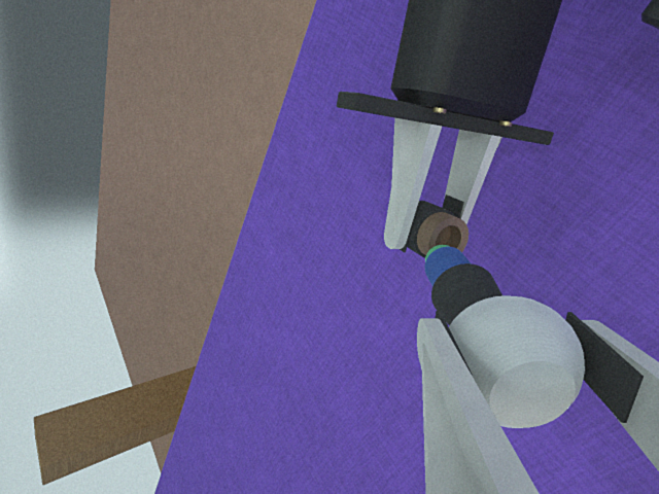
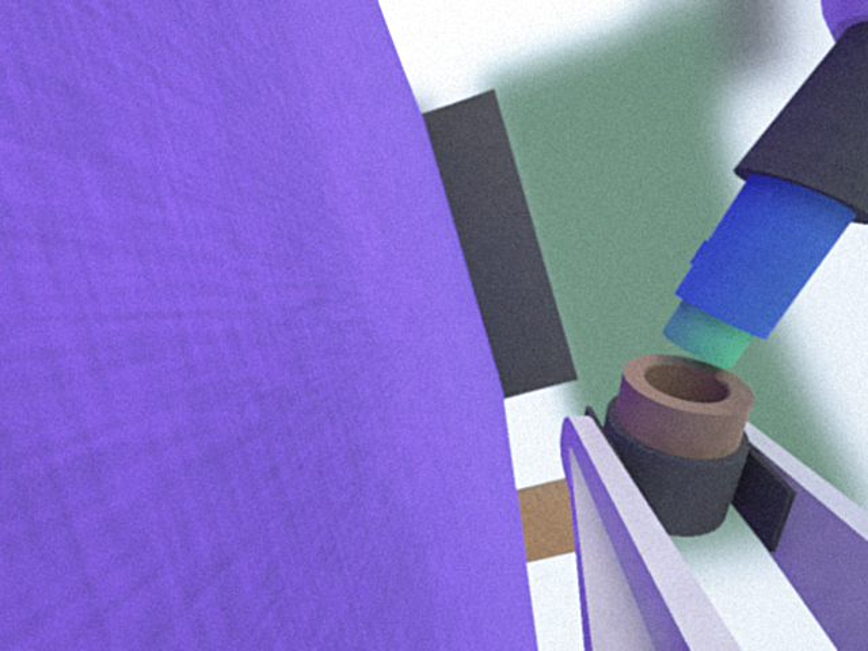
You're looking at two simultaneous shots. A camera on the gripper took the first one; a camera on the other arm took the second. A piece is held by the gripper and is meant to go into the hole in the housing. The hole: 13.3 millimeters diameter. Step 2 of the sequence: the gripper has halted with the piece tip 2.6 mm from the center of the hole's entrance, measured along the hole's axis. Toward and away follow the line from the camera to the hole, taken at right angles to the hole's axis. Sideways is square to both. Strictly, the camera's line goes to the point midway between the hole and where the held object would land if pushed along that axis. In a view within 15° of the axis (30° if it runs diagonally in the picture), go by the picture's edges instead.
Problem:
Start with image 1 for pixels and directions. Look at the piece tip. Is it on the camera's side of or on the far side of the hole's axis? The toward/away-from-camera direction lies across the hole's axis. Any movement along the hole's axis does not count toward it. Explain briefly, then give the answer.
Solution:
Image 1: tip at (440, 258), hole at (449, 240)
Image 2: tip at (694, 350), hole at (685, 381)
Let g be the gap along the axis, d the offset away from image 1's camera, and s the offset downward in image 1
s ≈ 8.2 mm
In image 1 it looks 0.5 mm out along the axis: 0.7 g + 0.71 d - 0.02 s = 0.5
In image 2 it looks 0.2 mm across the axis (right is positive): -0.99 d - 0.16 s = 0.2
Solving: g = 2.5 mm, d = -1.5 mm
So: Camera's side

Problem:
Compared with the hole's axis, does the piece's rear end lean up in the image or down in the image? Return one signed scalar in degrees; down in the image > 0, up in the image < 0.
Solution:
+11

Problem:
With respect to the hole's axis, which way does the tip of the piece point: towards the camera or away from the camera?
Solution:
Away
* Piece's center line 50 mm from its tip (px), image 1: (484, 324)
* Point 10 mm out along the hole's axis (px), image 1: (465, 249)
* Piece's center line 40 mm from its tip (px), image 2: (838, 139)
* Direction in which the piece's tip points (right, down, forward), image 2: [-0.40, 0.86, 0.32]
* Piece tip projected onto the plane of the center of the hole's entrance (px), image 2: (691, 362)
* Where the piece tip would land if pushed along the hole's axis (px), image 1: (436, 256)

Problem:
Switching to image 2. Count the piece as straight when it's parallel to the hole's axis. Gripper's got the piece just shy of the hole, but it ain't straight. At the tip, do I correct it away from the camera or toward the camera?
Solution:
Away

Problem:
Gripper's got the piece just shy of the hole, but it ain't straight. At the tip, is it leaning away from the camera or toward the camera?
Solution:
Toward
